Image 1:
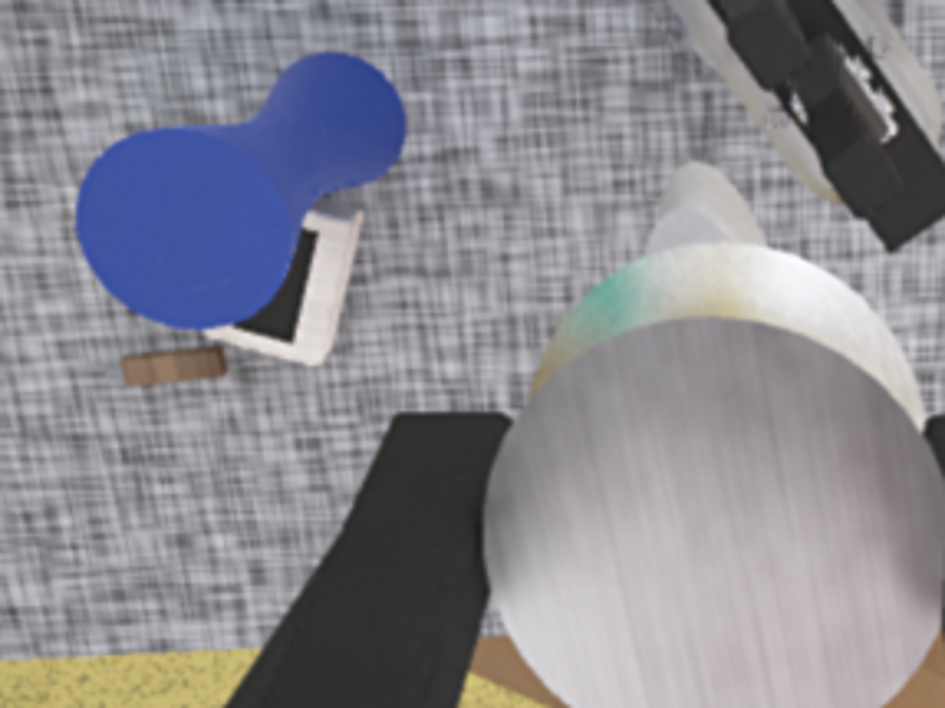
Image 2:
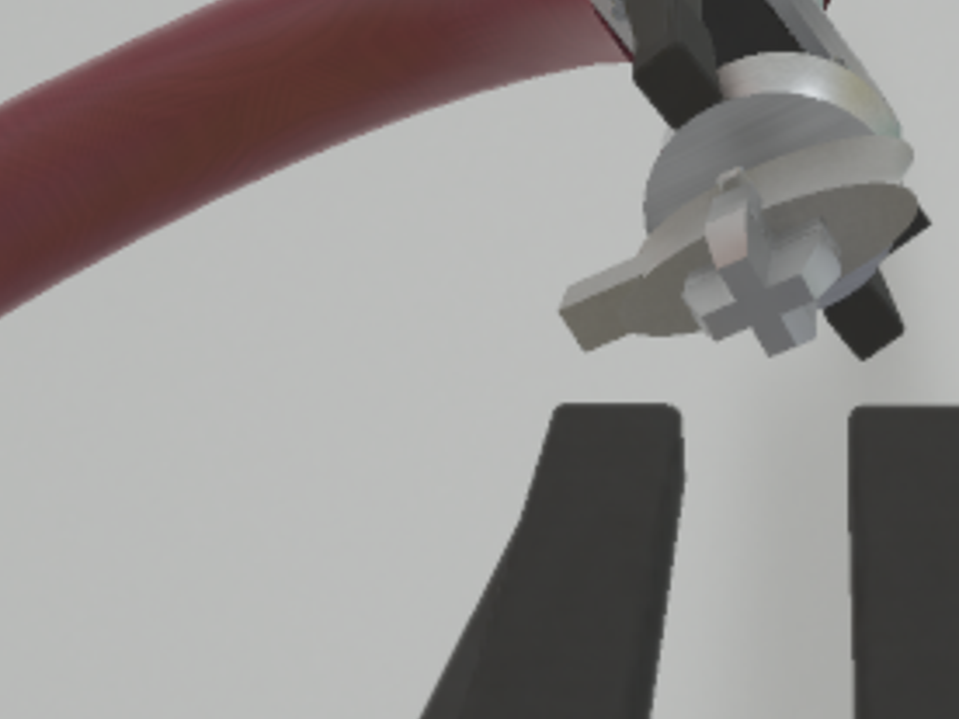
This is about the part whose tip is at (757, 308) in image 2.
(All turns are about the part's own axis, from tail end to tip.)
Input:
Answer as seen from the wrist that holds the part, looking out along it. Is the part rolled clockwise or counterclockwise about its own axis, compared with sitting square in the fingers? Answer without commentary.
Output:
Counterclockwise
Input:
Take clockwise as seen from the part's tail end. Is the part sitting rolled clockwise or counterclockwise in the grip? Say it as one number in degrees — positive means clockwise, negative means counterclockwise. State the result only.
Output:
-10
